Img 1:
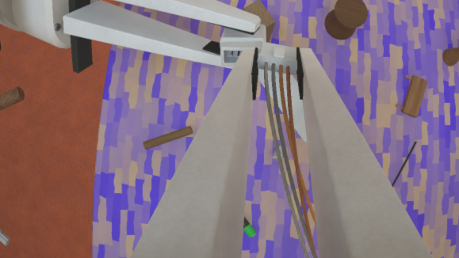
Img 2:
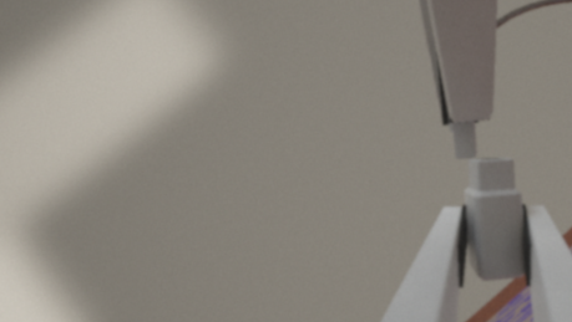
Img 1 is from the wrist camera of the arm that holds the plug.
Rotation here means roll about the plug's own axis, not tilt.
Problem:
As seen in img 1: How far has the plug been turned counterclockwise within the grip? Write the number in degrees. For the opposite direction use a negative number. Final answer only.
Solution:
-12
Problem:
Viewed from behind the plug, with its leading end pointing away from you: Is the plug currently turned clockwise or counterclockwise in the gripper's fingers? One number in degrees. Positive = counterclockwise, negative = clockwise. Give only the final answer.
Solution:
-12
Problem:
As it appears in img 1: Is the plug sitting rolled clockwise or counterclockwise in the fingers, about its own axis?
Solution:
Clockwise
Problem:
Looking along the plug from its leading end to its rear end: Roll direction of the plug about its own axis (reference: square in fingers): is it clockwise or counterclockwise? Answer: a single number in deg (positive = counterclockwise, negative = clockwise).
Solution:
12
